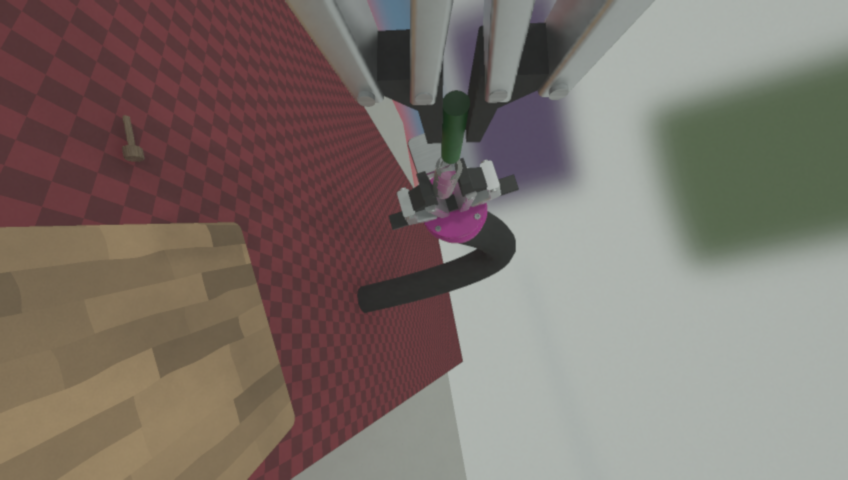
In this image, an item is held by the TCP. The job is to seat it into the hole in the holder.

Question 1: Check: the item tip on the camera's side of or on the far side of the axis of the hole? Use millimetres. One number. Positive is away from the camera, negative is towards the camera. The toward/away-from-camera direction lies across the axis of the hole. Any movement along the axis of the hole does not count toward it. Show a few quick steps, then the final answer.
Tip at [450, 154], hole at [448, 167]
Gap along the axis ≈ 12.3 mm
Pushed straight in, it lands at [447, 164]
Its miss has a component of 2.3 px away from the camera
Scale that way ≈ 1.93 px/mm
Offset = 2.3 / 1.93 = 1.2 mm
So: 1.2
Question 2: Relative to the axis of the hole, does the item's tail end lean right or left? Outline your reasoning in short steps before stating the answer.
Tip at [450, 154]
30 mm back along its center line: [454, 118]
If it were straight, that would be at [460, 120]
The difference has a component of 6.1 px left
At about 2.84 px/mm, that's 6.1 / 2.84 = 2.1 mm
Its tail end leans asin(2.1 / 30) = 4° that way, so its tip points right
So: left
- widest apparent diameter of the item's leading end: 20 px
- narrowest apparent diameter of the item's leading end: 18 px
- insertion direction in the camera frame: [-0.02, 0.09, 1.00]
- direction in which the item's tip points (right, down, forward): [0.05, 0.12, 0.99]
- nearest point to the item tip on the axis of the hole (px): [451, 157]
